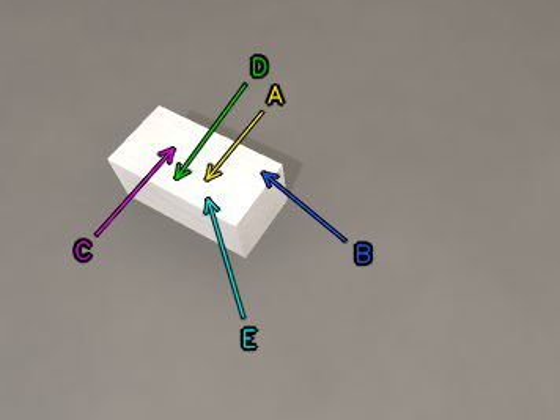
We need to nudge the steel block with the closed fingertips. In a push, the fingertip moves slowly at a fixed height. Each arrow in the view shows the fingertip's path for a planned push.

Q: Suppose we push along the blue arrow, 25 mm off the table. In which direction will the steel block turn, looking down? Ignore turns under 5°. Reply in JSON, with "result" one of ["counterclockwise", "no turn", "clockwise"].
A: {"result": "counterclockwise"}
